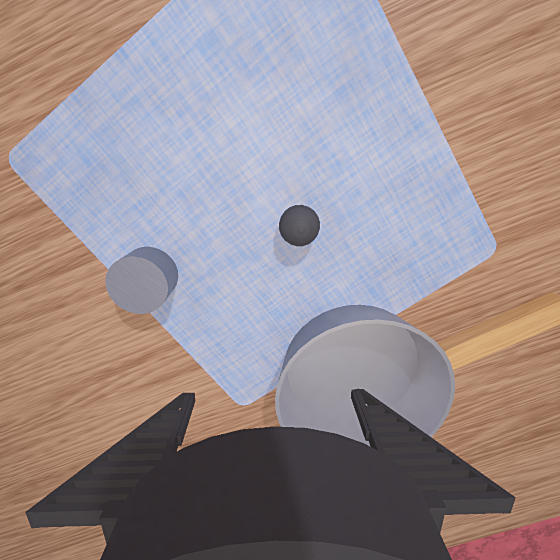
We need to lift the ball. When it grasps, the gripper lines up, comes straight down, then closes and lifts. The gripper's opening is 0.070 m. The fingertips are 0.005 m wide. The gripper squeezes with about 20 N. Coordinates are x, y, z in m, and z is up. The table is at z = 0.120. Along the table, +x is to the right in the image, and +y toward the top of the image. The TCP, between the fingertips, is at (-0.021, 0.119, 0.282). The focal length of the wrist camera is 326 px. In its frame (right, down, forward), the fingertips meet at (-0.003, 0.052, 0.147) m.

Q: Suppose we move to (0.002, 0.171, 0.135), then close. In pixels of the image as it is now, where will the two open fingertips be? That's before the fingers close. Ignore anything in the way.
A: (257, 222) and (342, 222)

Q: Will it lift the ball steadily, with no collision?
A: Yes

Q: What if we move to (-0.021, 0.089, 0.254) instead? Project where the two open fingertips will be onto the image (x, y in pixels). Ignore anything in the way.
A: (210, 406) and (335, 403)

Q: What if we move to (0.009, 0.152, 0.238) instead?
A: (263, 291) and (391, 289)

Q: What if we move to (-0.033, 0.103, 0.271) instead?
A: (179, 408) and (319, 405)

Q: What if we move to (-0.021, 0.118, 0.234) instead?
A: (213, 342) and (331, 340)
